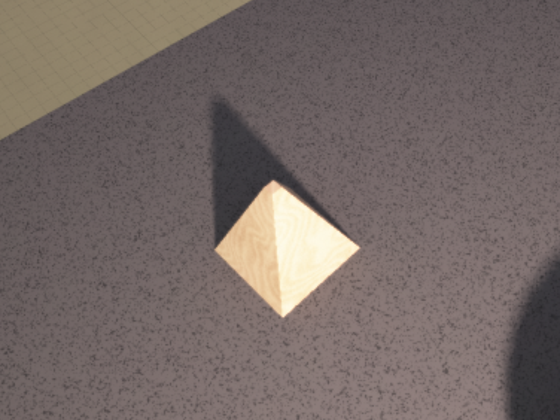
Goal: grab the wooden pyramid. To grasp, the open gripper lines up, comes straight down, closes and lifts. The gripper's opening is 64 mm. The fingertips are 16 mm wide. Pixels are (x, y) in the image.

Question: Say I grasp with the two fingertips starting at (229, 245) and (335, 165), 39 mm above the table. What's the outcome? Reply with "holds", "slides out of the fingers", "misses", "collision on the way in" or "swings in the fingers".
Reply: holds
